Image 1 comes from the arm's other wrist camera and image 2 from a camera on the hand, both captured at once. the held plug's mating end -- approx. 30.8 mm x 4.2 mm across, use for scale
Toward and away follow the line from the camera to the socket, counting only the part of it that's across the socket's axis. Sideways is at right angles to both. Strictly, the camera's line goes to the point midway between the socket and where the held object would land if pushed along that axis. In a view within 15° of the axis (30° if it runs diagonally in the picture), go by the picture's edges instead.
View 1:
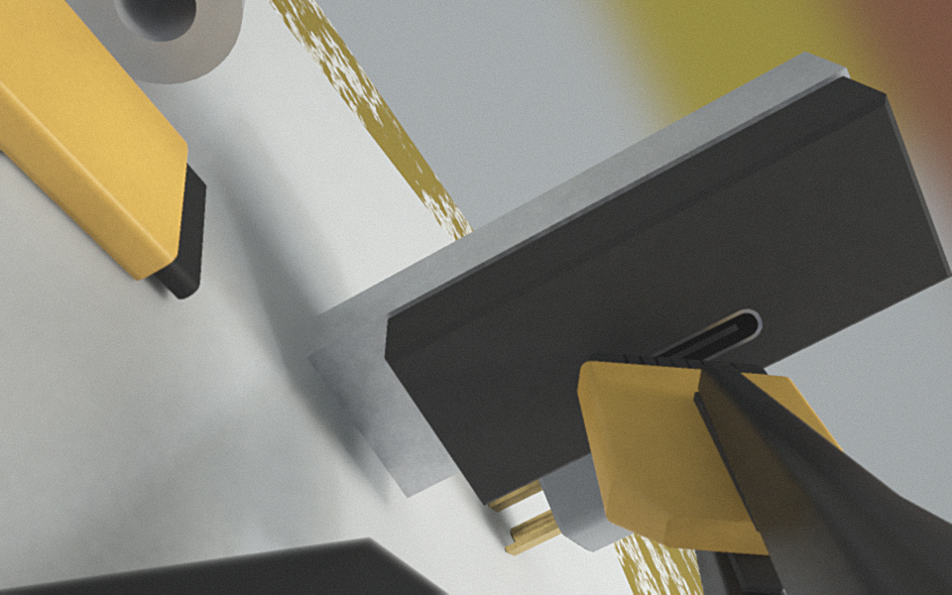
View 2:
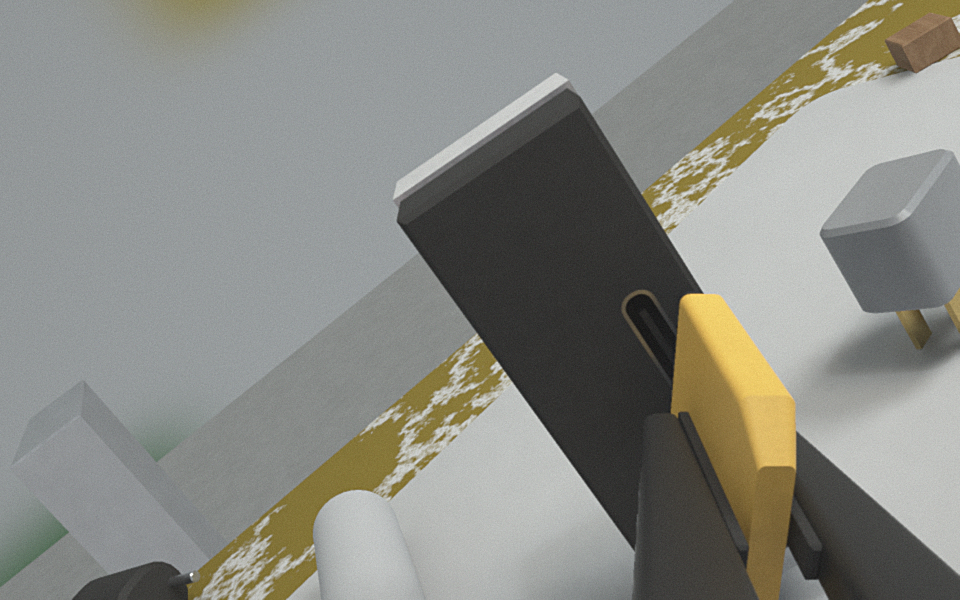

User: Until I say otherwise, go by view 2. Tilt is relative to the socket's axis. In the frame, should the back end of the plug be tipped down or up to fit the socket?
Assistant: up

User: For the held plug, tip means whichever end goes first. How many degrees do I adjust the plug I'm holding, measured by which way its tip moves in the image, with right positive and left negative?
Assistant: -2°

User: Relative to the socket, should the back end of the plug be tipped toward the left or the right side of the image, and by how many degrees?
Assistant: Toward the right side, 2 degrees

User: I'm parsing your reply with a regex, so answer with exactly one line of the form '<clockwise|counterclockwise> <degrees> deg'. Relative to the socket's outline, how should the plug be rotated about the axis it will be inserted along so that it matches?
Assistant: counterclockwise 34 deg
